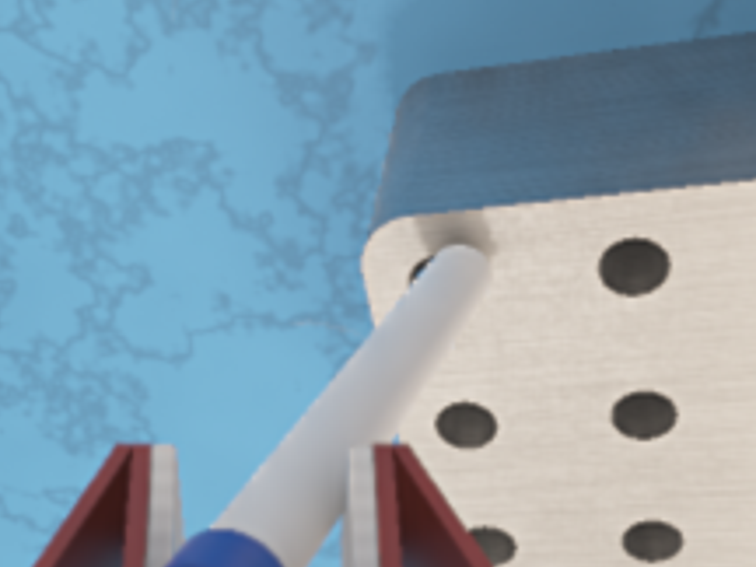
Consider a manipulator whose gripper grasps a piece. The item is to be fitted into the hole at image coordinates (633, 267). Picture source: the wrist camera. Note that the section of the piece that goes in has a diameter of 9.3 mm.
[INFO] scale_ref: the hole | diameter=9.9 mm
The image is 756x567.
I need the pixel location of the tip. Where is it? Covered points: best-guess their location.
(462, 275)
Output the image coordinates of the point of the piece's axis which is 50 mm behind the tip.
(352, 423)
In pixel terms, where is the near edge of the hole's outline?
(637, 237)
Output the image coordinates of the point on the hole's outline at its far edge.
(630, 297)
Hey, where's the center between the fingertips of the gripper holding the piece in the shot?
(262, 493)
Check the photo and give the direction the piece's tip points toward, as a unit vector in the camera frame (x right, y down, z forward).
[0.36, -0.43, 0.82]
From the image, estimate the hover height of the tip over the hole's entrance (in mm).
3.2 mm
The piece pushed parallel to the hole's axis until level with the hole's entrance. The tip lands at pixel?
(464, 262)
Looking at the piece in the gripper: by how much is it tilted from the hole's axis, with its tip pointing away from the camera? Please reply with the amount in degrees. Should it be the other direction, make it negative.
14.9
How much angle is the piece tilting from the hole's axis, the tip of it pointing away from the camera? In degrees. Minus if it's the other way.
14.9
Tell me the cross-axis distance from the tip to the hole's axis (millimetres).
23.2 mm
